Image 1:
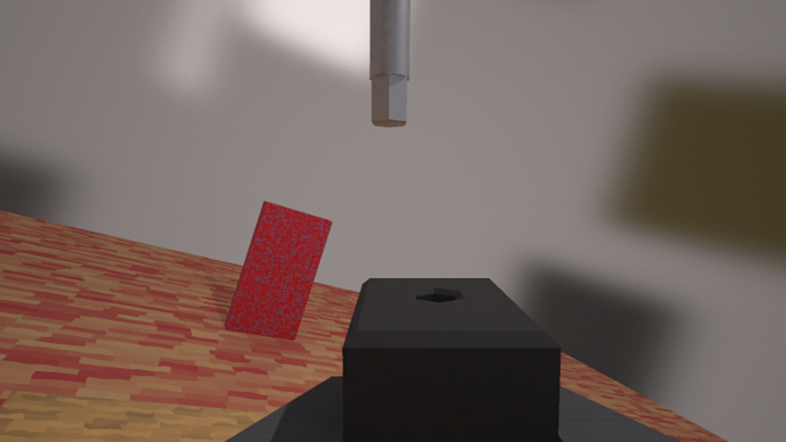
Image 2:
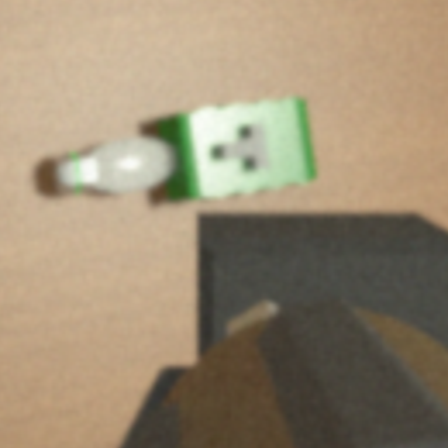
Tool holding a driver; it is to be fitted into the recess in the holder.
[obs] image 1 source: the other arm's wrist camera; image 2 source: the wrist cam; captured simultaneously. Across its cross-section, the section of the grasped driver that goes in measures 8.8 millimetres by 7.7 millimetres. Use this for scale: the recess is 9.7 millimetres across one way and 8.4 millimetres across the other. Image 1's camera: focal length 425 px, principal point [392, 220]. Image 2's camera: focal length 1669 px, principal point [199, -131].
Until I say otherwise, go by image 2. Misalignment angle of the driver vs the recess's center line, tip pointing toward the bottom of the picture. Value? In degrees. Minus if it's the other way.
+1
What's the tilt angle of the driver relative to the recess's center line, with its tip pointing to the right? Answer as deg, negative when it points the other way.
-1
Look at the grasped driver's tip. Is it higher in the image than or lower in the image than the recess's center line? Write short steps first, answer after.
Tip at [265, 345], recess at [334, 390]
Gap along the axis ≈ 35.7 mm
Pushed straight in, it lands at [252, 301]
Its miss has a component of 89.5 px toward the top of the picture
Scale that way ≈ 8.53 px/mm
Offset = 89.5 / 8.53 = 10.5 mm
So: Higher
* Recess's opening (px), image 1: [436, 294]
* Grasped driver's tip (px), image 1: [389, 125]
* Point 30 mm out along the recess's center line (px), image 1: [437, 146]
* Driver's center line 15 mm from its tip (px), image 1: [389, 55]
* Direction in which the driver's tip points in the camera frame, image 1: [-0.01, 1.00, 0.07]
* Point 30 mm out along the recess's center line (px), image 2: [359, 442]
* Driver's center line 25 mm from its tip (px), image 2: [281, 386]
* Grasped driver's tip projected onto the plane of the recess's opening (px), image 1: [389, 282]
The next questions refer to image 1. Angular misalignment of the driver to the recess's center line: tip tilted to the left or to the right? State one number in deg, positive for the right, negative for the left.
-1
